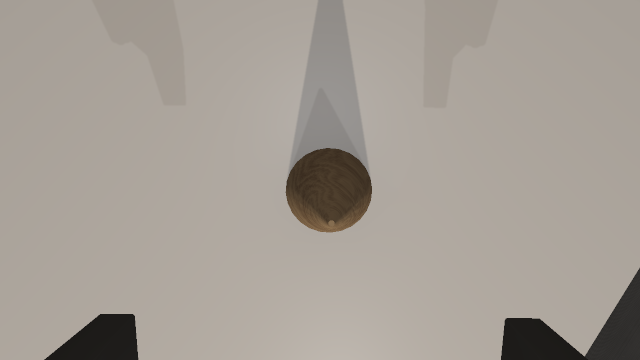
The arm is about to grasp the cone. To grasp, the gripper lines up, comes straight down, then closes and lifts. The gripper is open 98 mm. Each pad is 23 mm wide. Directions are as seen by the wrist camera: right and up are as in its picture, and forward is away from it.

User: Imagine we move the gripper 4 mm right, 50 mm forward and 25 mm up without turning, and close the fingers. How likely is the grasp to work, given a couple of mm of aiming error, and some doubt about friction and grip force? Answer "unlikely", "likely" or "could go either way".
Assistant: could go either way

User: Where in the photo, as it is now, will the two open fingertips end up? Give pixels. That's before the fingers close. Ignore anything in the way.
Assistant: (205, 235) and (454, 238)

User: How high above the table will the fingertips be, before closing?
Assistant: 34 mm
